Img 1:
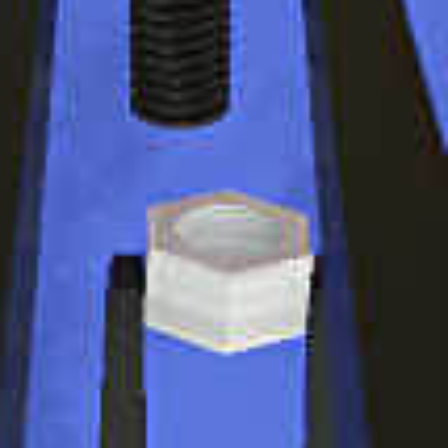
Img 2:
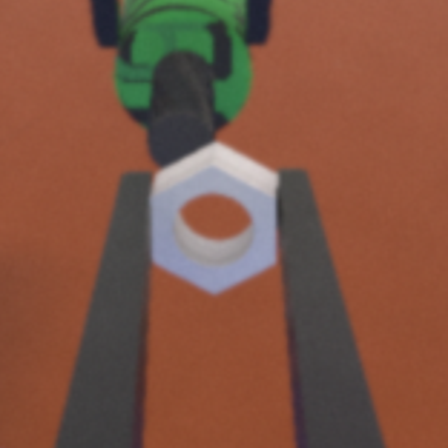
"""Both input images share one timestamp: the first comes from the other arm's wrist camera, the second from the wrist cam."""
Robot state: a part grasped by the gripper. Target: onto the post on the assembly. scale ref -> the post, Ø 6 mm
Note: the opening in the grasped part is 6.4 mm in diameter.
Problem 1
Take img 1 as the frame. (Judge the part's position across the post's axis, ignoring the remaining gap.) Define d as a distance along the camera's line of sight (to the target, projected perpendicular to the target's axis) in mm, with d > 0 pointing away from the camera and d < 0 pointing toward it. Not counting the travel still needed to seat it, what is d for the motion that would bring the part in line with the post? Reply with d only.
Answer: -1.9

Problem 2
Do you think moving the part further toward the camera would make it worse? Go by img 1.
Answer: No

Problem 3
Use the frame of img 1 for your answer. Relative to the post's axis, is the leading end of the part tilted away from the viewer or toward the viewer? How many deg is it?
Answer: 0 deg
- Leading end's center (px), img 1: (229, 230)
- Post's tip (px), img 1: (180, 108)
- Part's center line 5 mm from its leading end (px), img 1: (223, 303)
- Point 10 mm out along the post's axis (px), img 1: (180, 261)
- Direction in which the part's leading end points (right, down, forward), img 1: [0.07, -0.94, -0.34]
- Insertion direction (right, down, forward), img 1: [0.00, -0.94, -0.34]
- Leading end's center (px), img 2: (217, 204)
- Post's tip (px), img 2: (181, 144)
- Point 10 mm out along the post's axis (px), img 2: (179, 189)
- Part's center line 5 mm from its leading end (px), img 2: (213, 230)
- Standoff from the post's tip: 9.0 mm
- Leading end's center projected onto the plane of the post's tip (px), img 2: (216, 163)
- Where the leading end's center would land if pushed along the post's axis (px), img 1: (230, 94)

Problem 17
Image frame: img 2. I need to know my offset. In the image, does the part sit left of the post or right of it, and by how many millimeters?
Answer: Right of it, 3.0 mm

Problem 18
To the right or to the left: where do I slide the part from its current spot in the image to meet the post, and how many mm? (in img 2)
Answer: To the left, 3.0 mm
